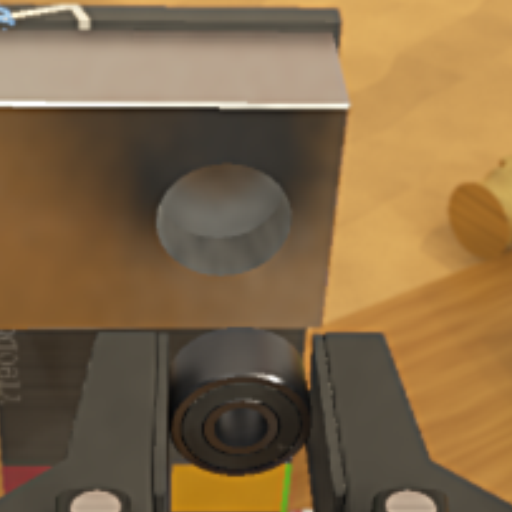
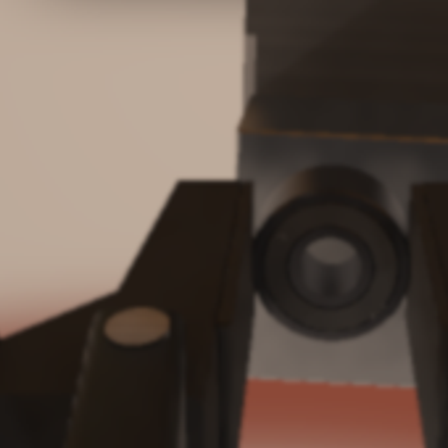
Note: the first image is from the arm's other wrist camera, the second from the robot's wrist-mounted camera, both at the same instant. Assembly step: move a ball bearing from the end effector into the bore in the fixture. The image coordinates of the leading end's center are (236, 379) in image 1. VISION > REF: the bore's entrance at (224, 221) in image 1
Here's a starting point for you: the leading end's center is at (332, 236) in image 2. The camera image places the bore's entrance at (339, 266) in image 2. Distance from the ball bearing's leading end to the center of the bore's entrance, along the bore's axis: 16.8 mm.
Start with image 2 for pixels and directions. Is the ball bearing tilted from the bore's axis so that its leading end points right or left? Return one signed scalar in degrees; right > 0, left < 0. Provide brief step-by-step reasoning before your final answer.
Leading end at (332, 236)
10 mm back along its center line: (329, 276)
If it were straight, that would be at (329, 276)
The difference has a component of 0.0 px left
At about 10.17 px/mm, that's 0.0 / 10.17 = 0.0 mm
Its tail end leans asin(0.0 / 10) = 0° that way
So: 0

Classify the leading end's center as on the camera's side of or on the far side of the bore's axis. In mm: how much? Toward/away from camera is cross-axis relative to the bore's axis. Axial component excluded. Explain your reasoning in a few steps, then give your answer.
Image 2: leading end at (332, 236), bore at (339, 266)
Image 1: leading end at (236, 379), bore at (224, 221)
Let g be the gap along the axis, d the offset away from image 2's camera, and s the offset to the right in image 2
s ≈ -1.1 mm
In image 2 it looks -3.1 mm out along the axis: 0.4 g + 0.91 d + 0.01 s = -3.1
In image 1 it looks 18.5 mm out along the axis: 0.58 g - 0.81 d - 0.1 s = 18.5
Solving: g = 16.7 mm, d = -10.7 mm
So: 10.7 mm to the camera's side
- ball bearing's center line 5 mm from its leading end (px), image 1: (239, 409)
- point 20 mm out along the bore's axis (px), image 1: (234, 327)
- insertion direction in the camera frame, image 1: [-0.03, -0.66, 0.75]
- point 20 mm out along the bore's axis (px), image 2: (337, 344)
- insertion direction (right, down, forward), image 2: [0.04, -0.15, 0.99]
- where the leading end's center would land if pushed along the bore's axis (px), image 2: (335, 184)
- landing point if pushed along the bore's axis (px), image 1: (228, 291)
